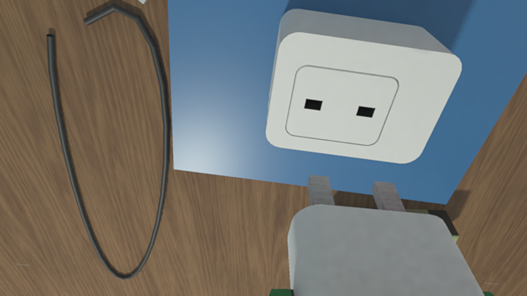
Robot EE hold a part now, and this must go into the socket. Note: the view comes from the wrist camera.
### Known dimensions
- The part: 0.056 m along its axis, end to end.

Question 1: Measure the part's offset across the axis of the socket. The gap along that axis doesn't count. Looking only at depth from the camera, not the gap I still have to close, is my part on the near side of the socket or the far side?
It's on the far side.

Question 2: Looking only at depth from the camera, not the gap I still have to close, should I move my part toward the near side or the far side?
Toward the near side.

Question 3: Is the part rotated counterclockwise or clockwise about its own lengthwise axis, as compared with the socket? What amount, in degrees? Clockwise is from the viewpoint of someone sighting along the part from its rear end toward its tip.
0 deg

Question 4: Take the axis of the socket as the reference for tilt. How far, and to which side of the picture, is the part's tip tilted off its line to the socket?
2° to the left

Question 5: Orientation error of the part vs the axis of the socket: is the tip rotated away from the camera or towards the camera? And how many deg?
towards, 2 deg

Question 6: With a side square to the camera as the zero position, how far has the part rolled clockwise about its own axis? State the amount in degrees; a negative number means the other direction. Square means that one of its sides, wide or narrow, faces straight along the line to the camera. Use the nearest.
+27

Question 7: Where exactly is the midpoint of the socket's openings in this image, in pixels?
(339, 108)

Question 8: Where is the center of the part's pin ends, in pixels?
(349, 182)

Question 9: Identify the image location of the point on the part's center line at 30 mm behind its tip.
(372, 259)

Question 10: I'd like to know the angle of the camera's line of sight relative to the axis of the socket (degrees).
30 deg

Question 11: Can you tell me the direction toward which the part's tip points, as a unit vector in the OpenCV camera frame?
[0.01, -0.60, 0.80]

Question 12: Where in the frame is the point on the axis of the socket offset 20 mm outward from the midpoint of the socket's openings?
(346, 134)

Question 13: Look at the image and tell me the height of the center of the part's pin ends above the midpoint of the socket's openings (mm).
38.3 mm

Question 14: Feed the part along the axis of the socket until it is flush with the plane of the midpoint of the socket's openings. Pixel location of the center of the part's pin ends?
(335, 123)

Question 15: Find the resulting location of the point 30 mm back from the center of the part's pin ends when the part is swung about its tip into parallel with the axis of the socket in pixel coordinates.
(367, 257)
